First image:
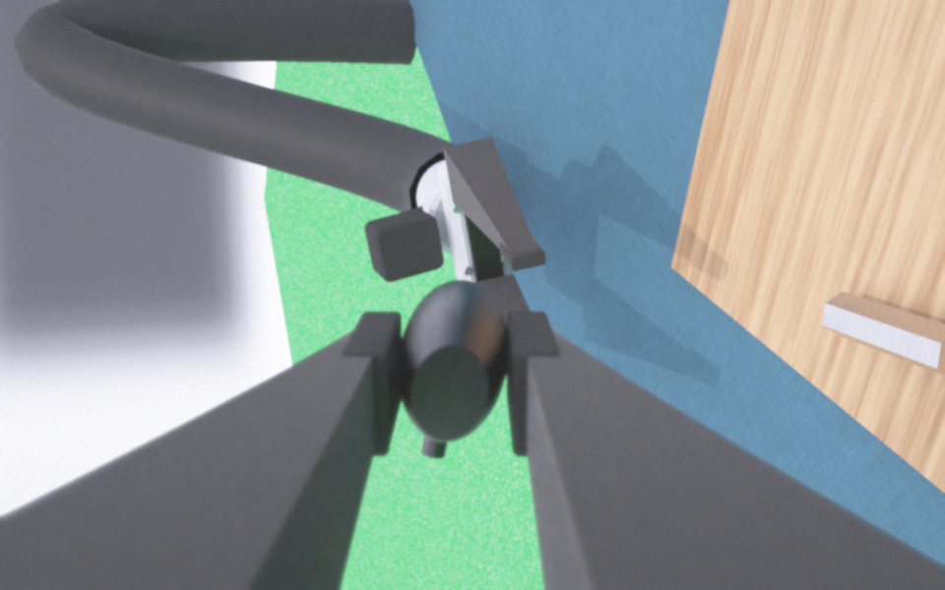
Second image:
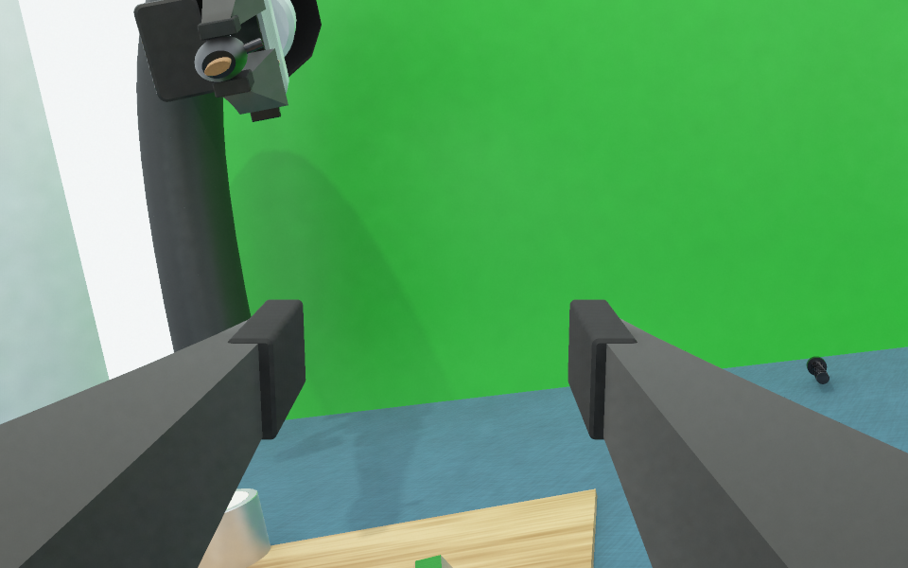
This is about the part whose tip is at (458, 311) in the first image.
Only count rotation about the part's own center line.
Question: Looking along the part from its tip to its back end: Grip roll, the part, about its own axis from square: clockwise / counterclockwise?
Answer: counterclockwise
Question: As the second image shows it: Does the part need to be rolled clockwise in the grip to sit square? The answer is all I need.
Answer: yes
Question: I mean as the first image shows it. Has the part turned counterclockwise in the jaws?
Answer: no
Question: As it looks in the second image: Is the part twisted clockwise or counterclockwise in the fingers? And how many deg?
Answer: 11° counterclockwise
